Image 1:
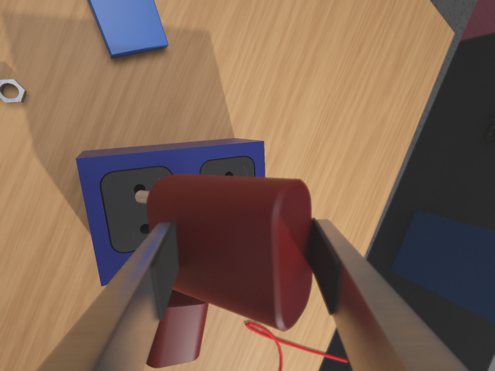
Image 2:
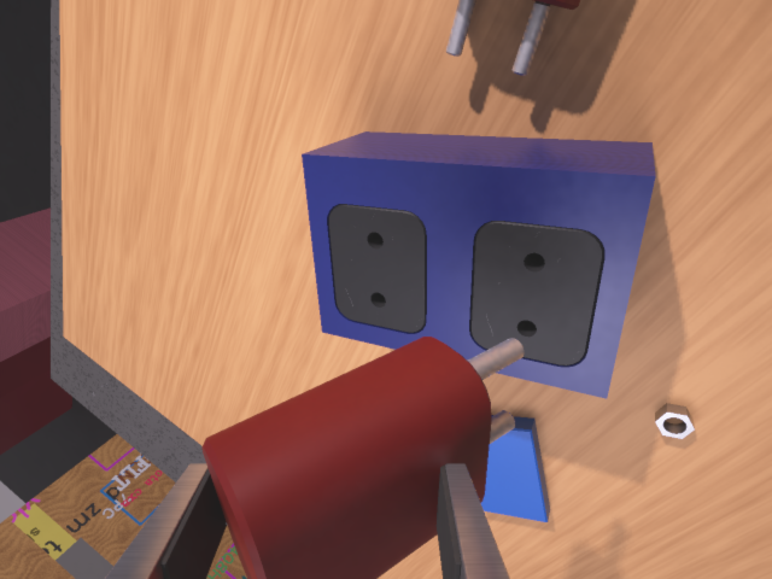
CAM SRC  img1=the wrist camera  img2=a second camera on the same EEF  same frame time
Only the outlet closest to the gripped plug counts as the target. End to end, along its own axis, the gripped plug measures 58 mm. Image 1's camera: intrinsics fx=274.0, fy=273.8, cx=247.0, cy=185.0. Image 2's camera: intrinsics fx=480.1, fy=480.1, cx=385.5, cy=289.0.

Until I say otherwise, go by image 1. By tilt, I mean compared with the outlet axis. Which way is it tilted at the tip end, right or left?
left
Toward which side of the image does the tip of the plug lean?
Left
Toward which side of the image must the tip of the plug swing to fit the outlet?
Right
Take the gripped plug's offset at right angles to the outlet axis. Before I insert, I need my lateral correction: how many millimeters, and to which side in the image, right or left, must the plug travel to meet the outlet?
2 mm, right
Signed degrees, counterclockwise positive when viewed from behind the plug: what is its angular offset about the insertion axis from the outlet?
-2
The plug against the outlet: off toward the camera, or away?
toward the camera
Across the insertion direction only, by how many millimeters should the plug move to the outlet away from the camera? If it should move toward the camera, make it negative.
+5 mm
